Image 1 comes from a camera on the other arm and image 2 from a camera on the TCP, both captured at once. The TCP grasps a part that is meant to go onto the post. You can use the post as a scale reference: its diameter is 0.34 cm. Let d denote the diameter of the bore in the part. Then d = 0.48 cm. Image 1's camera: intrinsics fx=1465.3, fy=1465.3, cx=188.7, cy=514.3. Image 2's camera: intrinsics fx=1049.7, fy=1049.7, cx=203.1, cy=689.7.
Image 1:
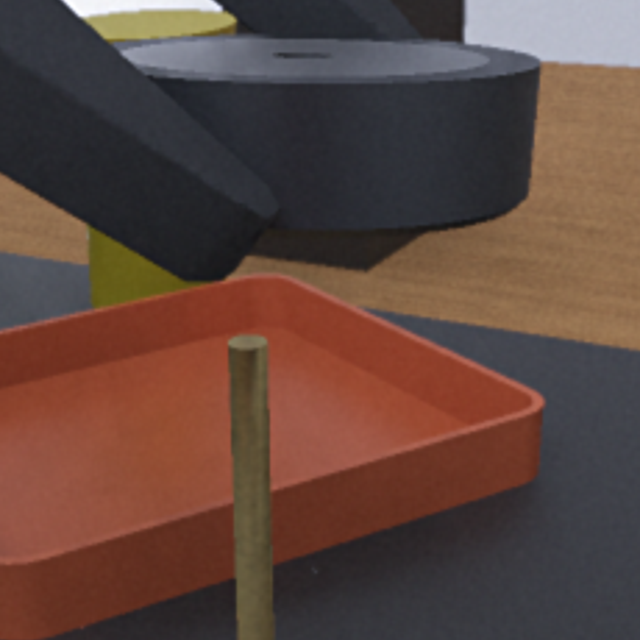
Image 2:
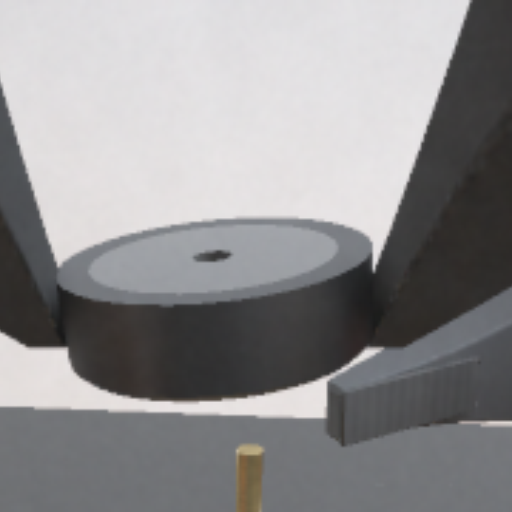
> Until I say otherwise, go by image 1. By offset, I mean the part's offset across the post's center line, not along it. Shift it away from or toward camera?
Toward
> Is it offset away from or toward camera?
Away
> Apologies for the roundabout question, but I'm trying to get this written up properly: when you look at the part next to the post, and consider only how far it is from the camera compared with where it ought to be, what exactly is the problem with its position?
It's too far from the camera
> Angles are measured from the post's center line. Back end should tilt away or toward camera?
toward
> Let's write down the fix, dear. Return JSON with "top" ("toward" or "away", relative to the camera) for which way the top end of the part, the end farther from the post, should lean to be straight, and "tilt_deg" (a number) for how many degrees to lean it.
{"top": "toward", "tilt_deg": 5}
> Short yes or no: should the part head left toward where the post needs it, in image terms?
Yes
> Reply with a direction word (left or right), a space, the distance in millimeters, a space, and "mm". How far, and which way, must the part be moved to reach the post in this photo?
left 4.5 mm
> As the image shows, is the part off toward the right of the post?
Yes
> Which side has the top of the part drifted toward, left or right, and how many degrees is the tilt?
Right, 3°
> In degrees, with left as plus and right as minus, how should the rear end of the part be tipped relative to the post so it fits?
+3°
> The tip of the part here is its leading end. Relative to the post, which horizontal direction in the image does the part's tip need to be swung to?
Right
